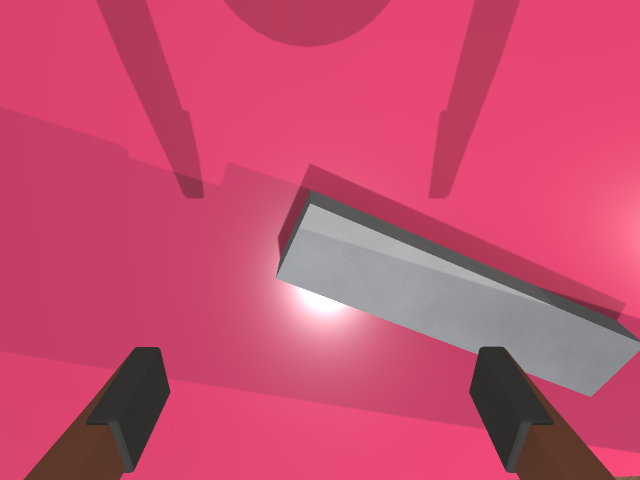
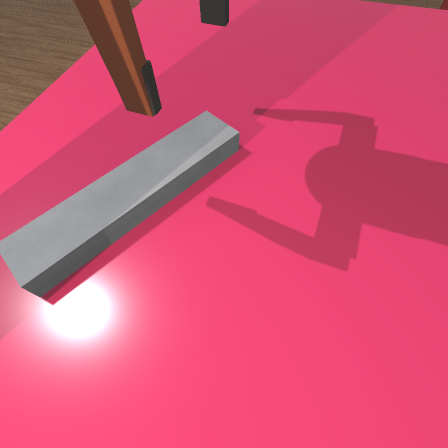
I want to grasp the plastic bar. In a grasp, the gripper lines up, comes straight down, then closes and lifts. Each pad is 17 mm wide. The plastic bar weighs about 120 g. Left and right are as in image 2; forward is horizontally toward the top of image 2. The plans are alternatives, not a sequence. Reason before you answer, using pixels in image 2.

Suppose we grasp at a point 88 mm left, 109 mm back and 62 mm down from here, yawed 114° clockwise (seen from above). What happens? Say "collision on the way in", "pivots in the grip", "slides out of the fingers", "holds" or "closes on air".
Open fingertips: (19, 204) and (90, 302)
Their height above the table: 10 mm
Way in: clear.
The fingers overlap it by 9 mm from their tips.
Width at the pads: 38 mm
Once gripped, the pads press on it head-on.
Weight: about 120 g
Center of mass: (135, 190), 68 mm horizontally from the middle of where it's gripped
The pads can hold that.
Answer: holds

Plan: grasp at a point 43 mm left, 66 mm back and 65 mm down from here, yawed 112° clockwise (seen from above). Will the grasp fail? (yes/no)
Open fingertips: (94, 164) and (177, 237)
Their height above the table: 7 mm
Way in: clear.
The fingers overlap it by 12 mm from their tips.
Width at the pads: 39 mm
Once gripped, the pads press on it head-on.
Weight: about 120 g
Center of mass: (135, 190), 5 mm horizontally from the middle of where it's gripped
The pads can hold that.
Answer: no

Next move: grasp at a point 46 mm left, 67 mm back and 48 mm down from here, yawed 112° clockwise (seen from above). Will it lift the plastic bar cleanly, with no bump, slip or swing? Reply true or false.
Open fingertips: (82, 150) and (168, 226)
Their height above the table: 24 mm
Way in: clear.
Between the pads: nothing. They close 4 mm short of it.
Answer: false

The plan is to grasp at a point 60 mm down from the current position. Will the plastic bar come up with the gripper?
Open fingertips: (167, 173) and (216, 97)
Their height above the table: 12 mm
Way in: a finger hits the plastic bar at (149, 171).
Answer: No.

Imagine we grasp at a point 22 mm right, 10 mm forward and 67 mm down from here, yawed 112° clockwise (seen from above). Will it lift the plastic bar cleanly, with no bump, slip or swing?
Open fingertips: (182, 105) and (264, 157)
Their height above the table: 5 mm
Way in: clear.
The fingers overlap it by 14 mm from their tips.
Width at the pads: 38 mm
Once gripped, the pads press on it head-on.
Weight: about 120 g
Center of mass: (135, 190), 90 mm horizontally from the middle of where it's gripped
The pads can hold that.
Answer: Yes
